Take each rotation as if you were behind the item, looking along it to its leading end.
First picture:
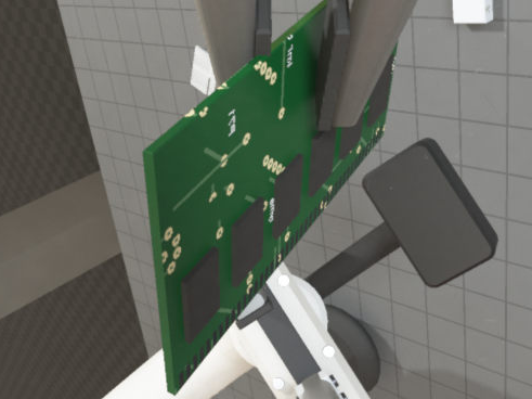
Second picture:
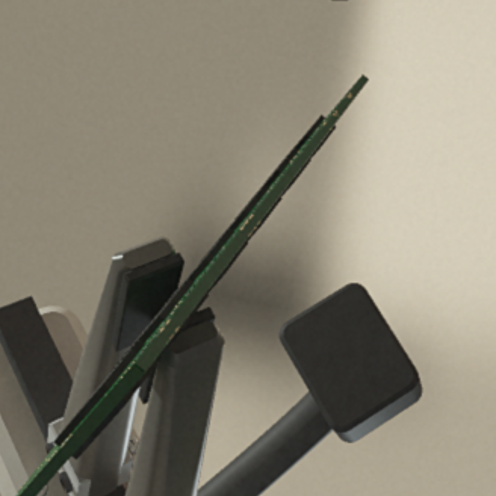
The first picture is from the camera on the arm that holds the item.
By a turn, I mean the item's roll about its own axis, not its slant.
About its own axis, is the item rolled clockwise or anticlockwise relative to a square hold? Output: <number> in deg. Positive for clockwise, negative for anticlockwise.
30.9

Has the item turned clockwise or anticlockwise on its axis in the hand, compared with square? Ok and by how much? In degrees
Clockwise, 30.9°
